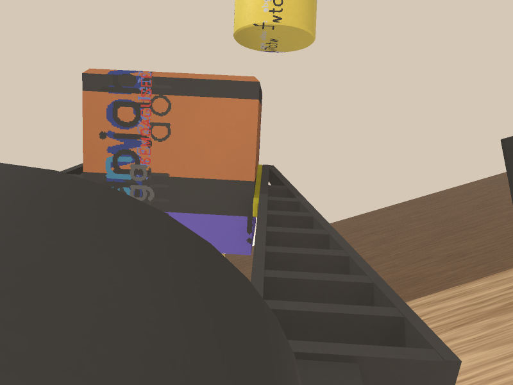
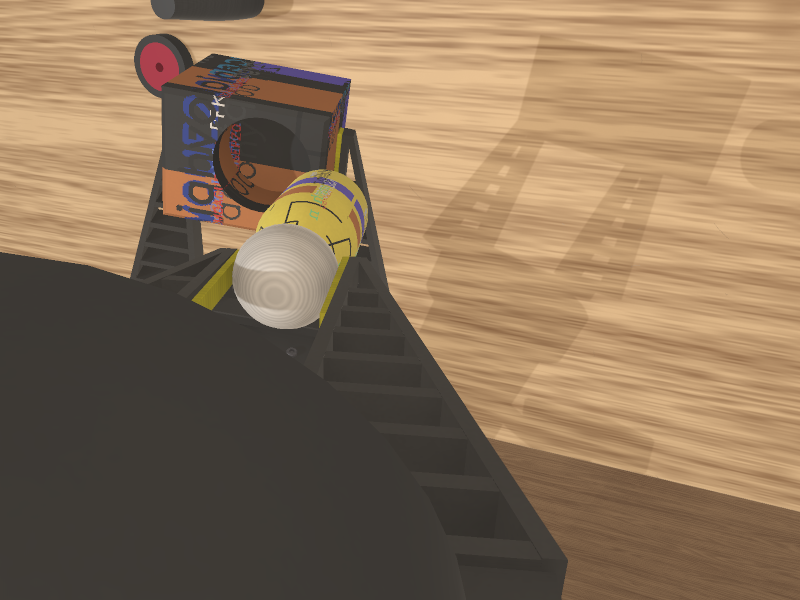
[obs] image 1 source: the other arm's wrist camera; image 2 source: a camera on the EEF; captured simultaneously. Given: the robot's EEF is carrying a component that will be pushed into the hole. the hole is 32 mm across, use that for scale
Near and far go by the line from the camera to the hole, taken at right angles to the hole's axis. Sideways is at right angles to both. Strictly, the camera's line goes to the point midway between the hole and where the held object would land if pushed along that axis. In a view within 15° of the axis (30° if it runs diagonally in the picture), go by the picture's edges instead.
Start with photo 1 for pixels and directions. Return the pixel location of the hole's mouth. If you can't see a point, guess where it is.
[204, 81]

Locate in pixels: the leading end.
[274, 39]

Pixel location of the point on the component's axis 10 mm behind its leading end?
[275, 9]

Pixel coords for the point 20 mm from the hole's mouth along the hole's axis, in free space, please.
[206, 21]

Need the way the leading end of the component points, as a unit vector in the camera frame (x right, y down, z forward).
[-0.04, 1.00, 0.00]

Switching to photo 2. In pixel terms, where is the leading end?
[325, 212]

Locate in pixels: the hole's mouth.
[261, 166]

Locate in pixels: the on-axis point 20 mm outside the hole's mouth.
[246, 189]

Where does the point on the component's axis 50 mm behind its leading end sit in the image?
[293, 264]

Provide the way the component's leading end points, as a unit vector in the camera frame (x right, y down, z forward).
[0.05, -0.37, 0.93]

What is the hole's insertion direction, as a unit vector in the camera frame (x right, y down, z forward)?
[0.06, -0.50, 0.86]

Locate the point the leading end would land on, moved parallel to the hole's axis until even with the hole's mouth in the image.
[331, 195]

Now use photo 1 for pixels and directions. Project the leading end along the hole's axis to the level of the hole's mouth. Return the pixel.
[271, 83]

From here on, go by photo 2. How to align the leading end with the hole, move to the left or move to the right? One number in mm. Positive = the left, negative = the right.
24.1

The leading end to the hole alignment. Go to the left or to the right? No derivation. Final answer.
Left

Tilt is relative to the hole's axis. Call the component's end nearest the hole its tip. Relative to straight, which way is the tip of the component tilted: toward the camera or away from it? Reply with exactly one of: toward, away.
away

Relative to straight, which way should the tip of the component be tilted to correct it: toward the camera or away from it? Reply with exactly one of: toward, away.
toward

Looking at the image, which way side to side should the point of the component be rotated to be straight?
Left

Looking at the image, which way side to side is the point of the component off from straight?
Right
